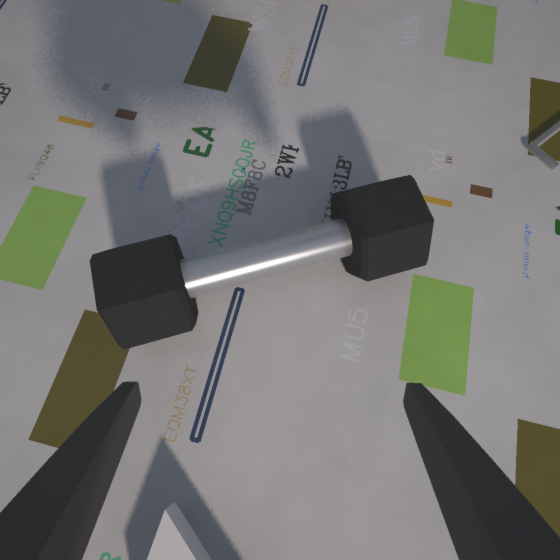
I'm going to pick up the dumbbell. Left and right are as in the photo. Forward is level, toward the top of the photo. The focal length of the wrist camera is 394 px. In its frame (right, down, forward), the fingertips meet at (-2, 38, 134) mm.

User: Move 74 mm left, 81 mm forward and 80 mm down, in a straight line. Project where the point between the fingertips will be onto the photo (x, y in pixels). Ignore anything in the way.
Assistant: (149, 260)

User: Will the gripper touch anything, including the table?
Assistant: Yes.

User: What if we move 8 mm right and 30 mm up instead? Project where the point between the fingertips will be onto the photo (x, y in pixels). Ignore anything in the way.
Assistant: (302, 383)
